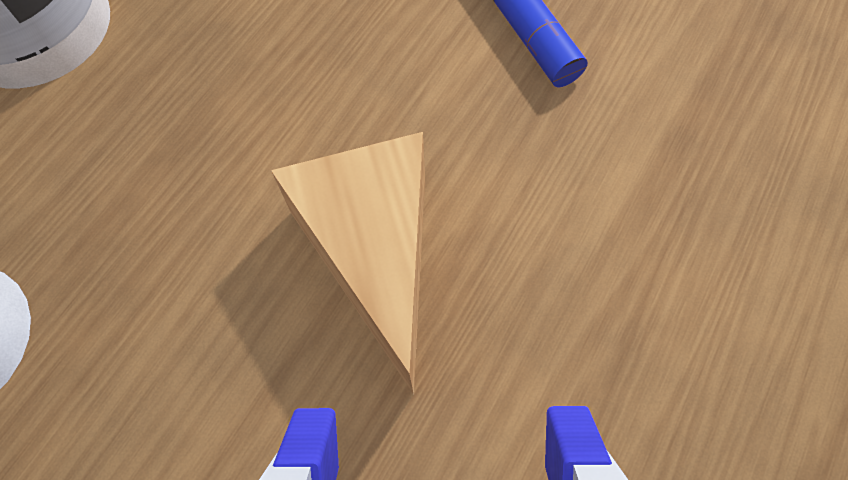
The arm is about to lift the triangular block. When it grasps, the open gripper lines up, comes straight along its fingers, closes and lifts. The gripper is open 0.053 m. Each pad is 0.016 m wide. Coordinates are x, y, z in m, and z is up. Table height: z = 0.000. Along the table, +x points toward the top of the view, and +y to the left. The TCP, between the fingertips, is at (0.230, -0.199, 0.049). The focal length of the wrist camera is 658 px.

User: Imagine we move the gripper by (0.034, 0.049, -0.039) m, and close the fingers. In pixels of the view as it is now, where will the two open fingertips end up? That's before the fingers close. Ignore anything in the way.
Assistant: (213, 348) and (372, 347)

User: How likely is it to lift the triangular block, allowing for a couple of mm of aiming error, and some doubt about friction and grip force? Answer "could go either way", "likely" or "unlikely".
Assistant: unlikely

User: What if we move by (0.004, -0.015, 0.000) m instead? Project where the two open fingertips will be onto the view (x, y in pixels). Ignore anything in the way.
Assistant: (395, 423) and (602, 421)

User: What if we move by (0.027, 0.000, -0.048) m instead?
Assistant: (362, 375) and (518, 373)
